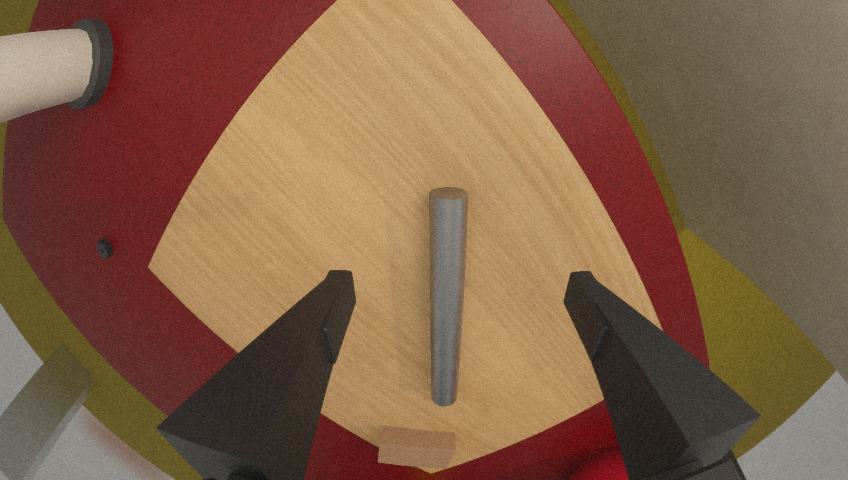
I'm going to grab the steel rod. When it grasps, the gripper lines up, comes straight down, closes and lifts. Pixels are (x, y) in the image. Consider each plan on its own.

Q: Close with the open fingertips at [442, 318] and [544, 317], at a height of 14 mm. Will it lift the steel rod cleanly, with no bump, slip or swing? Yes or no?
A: No

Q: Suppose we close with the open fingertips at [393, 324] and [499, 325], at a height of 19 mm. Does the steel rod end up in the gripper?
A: No

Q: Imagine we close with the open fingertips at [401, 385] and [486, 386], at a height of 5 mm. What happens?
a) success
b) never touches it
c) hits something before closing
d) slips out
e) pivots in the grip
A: e

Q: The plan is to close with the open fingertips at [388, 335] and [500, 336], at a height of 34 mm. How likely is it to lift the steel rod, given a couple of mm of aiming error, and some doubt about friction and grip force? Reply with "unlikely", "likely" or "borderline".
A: unlikely

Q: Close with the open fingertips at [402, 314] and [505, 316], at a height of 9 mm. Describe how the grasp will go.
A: It's held firmly, and lifts cleanly.

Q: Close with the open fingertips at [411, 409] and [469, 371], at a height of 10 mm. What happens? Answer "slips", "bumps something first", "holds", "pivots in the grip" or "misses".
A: slips

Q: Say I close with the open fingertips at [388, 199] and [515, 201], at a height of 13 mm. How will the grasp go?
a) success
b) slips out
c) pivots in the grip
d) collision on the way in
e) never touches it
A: c

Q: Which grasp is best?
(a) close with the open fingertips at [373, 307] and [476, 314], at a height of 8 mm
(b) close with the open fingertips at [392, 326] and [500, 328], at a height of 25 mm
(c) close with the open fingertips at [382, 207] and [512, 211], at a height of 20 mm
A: (a)

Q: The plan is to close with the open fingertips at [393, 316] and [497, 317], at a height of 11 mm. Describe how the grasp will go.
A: It's held firmly, and lifts cleanly.
